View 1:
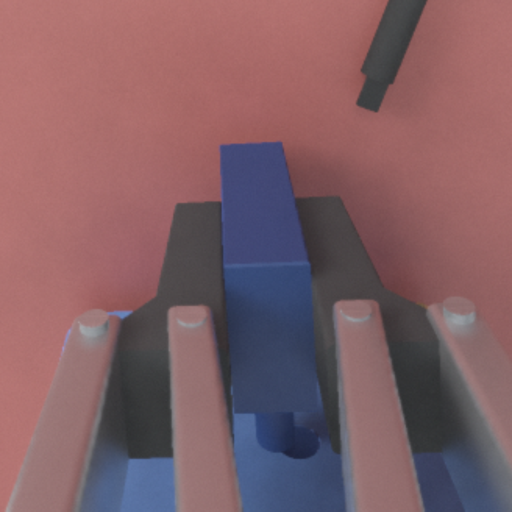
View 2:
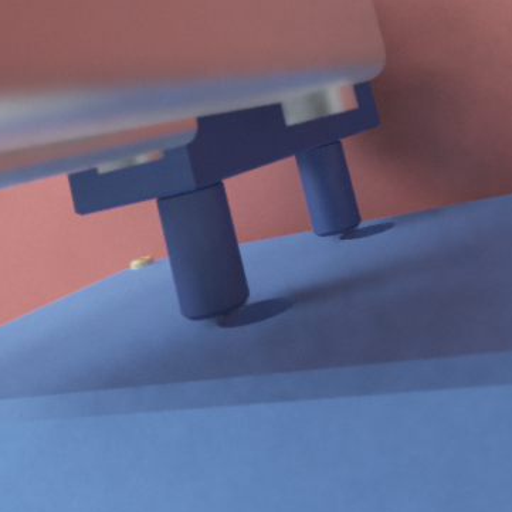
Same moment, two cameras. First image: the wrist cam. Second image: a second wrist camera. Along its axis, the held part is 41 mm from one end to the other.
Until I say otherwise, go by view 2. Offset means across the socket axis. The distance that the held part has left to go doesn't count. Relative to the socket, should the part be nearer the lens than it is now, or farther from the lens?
Nearer
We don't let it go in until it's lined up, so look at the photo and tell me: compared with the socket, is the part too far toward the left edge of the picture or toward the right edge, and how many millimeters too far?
Toward the left edge, 3.9 mm
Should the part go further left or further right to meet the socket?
right
